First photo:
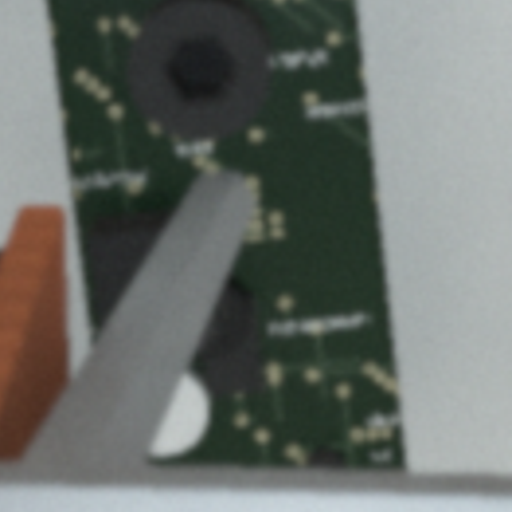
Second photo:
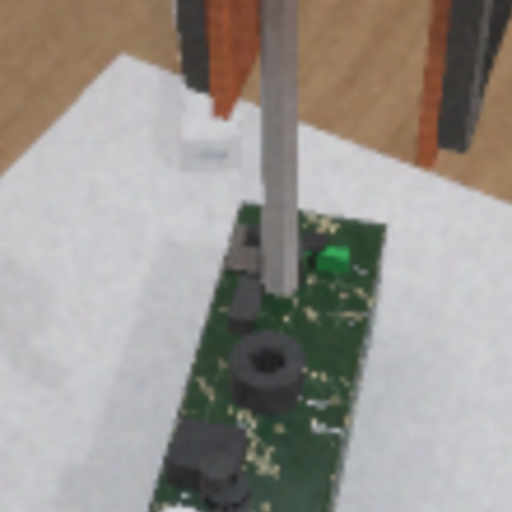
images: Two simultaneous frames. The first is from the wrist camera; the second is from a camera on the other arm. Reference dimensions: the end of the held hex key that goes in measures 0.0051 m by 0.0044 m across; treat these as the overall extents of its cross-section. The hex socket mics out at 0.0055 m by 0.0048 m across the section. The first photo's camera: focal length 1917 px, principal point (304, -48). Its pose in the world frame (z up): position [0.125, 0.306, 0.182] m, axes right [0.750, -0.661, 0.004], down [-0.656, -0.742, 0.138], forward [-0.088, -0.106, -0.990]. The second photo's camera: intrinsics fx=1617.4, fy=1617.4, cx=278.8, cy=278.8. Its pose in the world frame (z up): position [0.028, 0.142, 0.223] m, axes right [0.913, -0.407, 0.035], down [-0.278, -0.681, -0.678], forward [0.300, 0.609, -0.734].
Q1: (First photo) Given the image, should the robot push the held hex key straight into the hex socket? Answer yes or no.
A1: No. Tilt the held hex key's rear end 4° right and 4° down in the image, pivoting on its tip. Roll it 6° counterclockwise, as seen from its rear end. Move the held hex key 2.6 mm left and 4.7 mm up in the image. Then slide it straight in.
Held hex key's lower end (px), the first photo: (221, 202)
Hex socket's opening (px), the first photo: (199, 71)
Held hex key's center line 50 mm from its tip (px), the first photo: (102, 428)
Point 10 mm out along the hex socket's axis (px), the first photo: (192, 97)
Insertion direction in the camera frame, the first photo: [0.00, -0.14, 0.99]
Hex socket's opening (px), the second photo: (267, 359)
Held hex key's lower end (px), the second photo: (280, 286)
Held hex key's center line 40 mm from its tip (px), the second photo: (278, 53)
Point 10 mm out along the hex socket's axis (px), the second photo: (269, 317)
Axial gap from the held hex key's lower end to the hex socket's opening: 22.7 mm
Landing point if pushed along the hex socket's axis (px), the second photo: (275, 385)
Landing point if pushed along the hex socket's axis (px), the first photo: (232, 127)
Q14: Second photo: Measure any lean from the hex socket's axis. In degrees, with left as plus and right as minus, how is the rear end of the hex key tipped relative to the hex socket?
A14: +2°
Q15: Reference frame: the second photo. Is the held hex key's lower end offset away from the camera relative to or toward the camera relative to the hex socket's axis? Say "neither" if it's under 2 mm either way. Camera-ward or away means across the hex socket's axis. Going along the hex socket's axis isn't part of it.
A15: Toward
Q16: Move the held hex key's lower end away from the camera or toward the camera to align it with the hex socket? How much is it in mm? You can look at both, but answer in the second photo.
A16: Away, 5.2 mm
